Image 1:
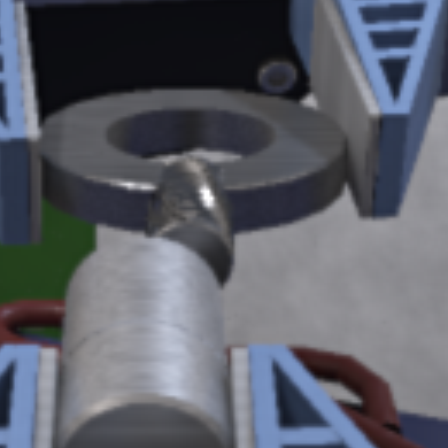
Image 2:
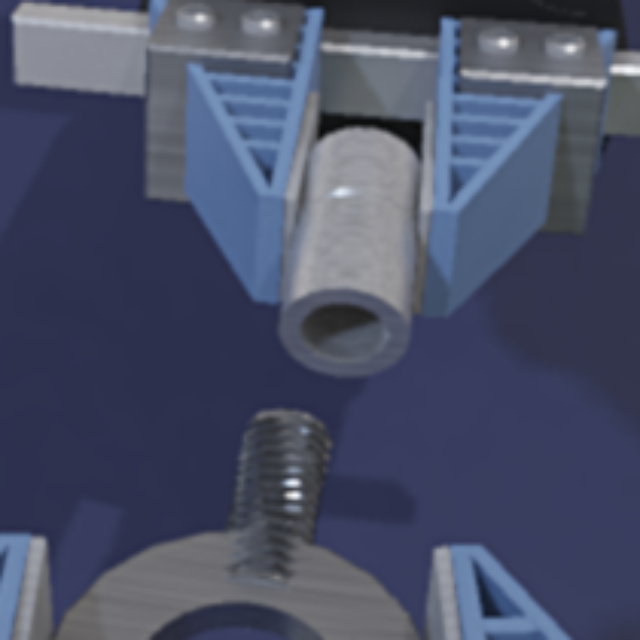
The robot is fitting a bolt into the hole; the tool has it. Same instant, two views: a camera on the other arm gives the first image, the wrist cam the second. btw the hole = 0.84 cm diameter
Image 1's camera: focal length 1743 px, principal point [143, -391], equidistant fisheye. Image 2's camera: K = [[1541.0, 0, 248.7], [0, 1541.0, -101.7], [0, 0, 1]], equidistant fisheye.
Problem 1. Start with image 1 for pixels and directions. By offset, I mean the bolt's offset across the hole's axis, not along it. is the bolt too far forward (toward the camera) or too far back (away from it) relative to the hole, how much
too far back, 2 mm
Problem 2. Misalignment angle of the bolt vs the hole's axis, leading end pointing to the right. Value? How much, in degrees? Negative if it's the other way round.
-2
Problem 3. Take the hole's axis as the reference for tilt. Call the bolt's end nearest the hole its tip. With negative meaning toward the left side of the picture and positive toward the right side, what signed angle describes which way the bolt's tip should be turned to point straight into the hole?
+2°
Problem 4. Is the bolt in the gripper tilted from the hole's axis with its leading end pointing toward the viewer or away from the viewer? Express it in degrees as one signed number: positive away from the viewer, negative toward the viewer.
-5
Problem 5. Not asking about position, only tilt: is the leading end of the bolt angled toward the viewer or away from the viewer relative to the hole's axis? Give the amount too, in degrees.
Toward, 5°
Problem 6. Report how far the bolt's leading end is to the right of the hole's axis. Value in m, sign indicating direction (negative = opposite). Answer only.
+0.004
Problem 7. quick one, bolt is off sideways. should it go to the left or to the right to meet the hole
to the left
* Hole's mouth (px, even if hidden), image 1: [143, 304]
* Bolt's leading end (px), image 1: [188, 262]
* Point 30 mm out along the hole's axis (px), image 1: [143, 154]
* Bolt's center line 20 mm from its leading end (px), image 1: [190, 183]
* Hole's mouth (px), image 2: [343, 333]
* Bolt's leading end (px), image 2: [289, 433]
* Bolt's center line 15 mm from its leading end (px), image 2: [262, 573]
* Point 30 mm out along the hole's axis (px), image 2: [309, 594]
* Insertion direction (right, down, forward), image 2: [0.14, -0.51, 0.85]
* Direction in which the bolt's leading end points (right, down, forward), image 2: [0.17, -0.57, 0.80]
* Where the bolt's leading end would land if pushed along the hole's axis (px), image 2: [302, 344]
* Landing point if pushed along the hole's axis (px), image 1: [192, 326]
